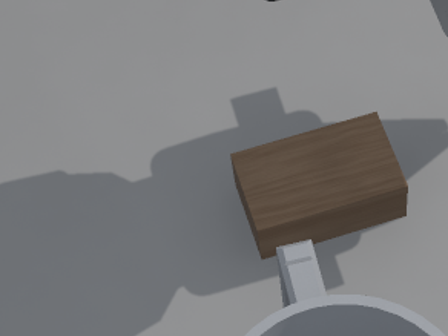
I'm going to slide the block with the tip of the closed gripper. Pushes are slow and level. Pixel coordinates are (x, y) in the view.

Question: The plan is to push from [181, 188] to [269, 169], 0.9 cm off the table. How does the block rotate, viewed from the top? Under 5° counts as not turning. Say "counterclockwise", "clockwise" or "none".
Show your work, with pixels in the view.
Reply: In the view, it goes mostly right.
The center of mass is at [319, 185].
The push's line passes above the center of mass.
Pushing right, above the center of mass, turns it clockwise.
Answer: clockwise
